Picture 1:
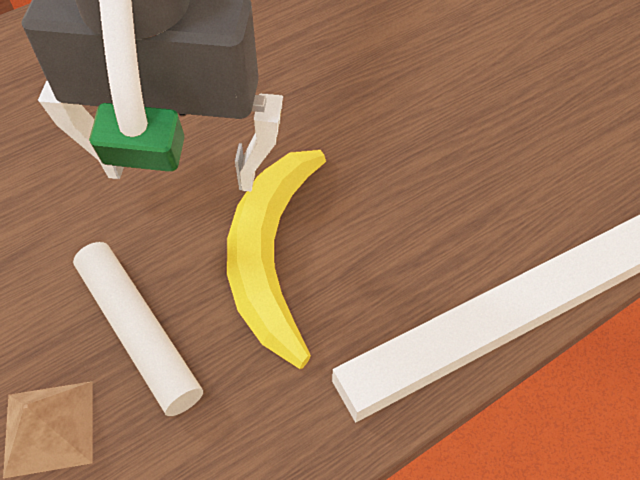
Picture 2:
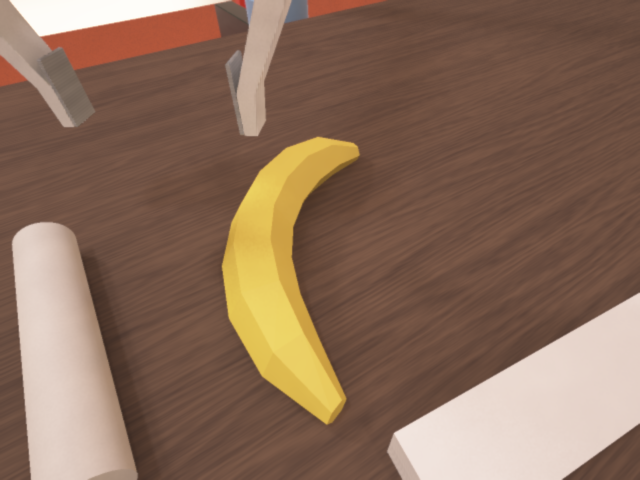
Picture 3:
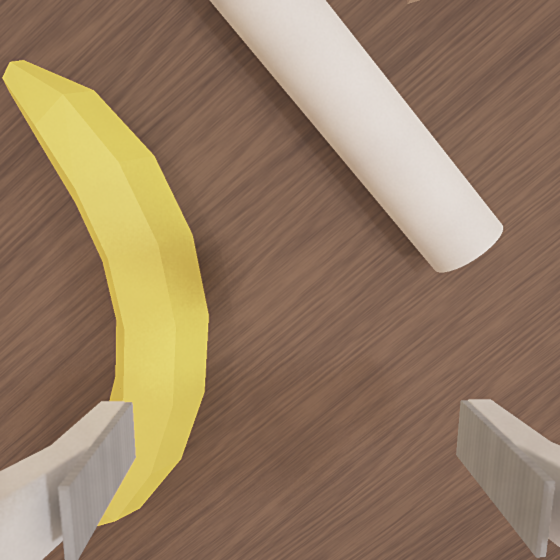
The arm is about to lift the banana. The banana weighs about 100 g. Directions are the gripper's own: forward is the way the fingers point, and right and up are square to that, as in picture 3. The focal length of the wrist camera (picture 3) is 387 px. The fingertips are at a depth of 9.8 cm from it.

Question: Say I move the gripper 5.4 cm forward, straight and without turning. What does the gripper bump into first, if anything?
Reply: The banana

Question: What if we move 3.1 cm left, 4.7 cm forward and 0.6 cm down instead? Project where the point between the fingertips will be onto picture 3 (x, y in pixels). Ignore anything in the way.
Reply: [206, 376]

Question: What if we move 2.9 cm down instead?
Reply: [296, 528]

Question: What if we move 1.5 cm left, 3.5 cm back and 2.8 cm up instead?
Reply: [217, 383]

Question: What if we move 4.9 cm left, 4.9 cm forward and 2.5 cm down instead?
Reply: [161, 422]
